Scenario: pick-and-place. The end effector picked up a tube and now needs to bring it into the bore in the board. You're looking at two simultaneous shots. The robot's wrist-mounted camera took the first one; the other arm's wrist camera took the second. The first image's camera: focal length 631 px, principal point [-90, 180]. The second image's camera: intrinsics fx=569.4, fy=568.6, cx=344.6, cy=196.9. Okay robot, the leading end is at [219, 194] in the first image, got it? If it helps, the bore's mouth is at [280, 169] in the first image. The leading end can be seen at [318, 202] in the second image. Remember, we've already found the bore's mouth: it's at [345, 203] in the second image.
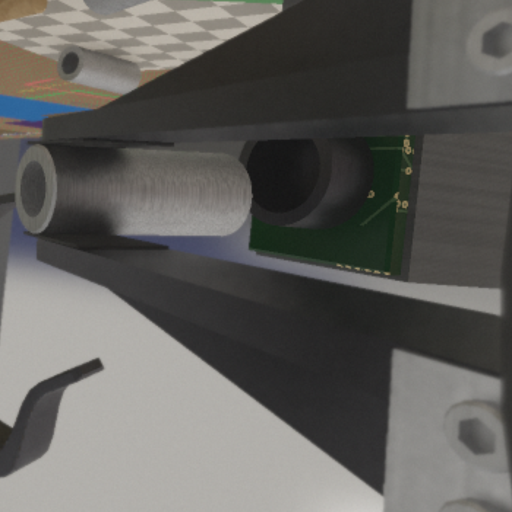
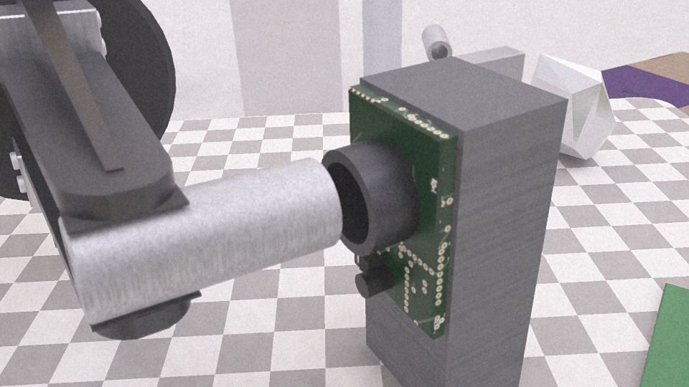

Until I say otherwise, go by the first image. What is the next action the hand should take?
Tilt the tube's tail end 3.8° toward the top of the picture, pivoting on its leading end. Move the tube 0.0076 m toward the top of the picture and 0.0061 m to the near side. Then guide it straight in.
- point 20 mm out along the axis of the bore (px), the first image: [210, 160]
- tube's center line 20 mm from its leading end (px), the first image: [147, 192]
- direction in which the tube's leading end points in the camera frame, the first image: [0.97, 0.03, 0.26]
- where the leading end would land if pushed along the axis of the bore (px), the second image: [359, 188]
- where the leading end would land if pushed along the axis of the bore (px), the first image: [254, 198]
